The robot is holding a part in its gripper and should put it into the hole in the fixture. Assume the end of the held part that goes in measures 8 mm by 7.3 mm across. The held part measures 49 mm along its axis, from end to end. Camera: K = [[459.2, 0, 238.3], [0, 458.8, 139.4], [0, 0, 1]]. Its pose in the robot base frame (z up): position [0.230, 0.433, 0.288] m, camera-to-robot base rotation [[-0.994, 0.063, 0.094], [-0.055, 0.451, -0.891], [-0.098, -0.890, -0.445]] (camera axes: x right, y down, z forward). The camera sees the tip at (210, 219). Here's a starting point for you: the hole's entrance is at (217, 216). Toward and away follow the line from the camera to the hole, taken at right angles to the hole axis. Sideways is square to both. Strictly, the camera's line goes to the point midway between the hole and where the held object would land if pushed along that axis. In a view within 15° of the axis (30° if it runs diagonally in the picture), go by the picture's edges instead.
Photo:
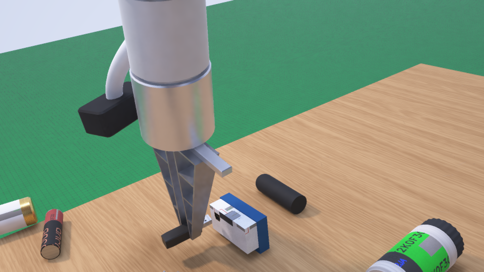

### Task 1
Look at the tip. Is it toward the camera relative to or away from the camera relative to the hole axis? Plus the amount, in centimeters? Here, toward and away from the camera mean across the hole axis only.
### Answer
Unclear from this view: probably between 0.80 cm toward and 0.20 cm away. A closer look or another angle would help.

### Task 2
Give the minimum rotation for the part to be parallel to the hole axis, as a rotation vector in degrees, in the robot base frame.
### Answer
[3, -3, 8]

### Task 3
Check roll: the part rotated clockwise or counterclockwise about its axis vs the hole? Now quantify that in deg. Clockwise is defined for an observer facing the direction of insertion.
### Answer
Hard to tell from this view: probably between 25 deg clockwise and 31 deg counterclockwise. A closer look or another angle would help.

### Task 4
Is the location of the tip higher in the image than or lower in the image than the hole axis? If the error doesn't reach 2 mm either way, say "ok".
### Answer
ok

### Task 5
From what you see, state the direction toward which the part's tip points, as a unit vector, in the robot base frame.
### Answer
[-0.83, -0.55, 0.08]

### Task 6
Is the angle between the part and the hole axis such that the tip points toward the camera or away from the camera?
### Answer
Toward
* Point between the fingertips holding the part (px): (190, 231)
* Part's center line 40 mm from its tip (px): (172, 238)
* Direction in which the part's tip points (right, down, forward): [0.85, -0.37, 0.38]
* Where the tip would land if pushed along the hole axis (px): (216, 215)
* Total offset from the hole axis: 0.13 cm
